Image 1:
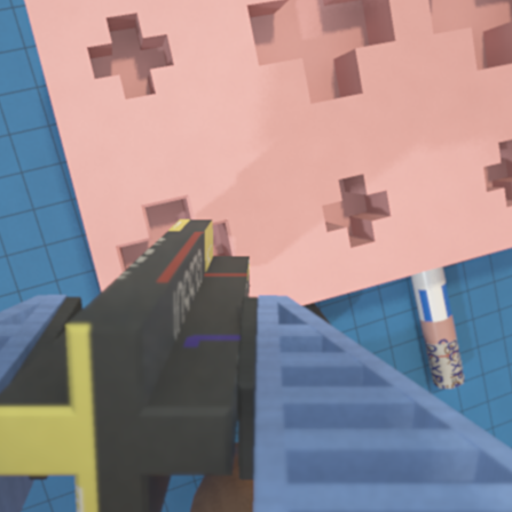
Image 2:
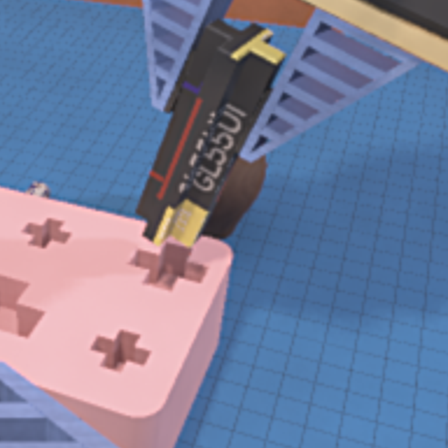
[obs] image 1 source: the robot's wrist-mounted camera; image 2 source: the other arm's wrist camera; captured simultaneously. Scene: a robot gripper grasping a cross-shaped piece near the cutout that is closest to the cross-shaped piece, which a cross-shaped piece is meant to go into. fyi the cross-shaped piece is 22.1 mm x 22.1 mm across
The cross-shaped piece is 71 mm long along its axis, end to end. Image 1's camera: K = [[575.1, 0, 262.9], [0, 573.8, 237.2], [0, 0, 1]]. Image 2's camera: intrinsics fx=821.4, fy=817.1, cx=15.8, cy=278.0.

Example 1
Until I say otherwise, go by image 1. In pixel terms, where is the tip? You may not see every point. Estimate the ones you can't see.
(197, 270)

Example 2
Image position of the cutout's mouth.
(178, 255)

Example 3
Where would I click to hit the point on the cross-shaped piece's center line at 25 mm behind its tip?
(181, 303)

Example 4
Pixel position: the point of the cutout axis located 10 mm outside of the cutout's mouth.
(182, 262)

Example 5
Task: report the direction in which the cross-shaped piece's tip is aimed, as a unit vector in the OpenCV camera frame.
[0.00, -0.16, 0.99]

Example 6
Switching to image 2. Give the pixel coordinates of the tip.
(166, 226)

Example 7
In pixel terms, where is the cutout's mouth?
(168, 264)

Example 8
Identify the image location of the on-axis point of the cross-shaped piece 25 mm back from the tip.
(190, 169)

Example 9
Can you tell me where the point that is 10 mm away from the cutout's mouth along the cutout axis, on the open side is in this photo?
(170, 240)

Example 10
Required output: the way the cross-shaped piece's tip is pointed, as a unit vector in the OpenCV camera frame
[-0.17, 0.67, 0.72]

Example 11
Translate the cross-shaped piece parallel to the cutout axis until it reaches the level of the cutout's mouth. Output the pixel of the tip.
(163, 259)

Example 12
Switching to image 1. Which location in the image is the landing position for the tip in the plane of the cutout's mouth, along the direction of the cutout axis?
(189, 259)

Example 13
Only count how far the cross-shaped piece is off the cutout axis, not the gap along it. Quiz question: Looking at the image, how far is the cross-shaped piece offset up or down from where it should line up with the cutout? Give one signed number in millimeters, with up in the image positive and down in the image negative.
-1.2 mm

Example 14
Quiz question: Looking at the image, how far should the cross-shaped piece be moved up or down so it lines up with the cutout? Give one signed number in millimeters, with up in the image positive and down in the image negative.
+1.2 mm

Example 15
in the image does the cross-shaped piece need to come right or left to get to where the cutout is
left

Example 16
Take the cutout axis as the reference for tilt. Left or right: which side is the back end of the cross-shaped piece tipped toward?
Left

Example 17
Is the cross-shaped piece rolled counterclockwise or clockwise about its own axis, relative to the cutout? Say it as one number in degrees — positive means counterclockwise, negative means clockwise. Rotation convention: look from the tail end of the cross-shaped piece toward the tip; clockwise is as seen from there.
-12

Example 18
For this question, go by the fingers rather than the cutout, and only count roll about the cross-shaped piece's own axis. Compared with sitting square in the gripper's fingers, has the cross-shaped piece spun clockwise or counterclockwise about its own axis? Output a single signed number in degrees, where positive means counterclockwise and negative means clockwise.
0
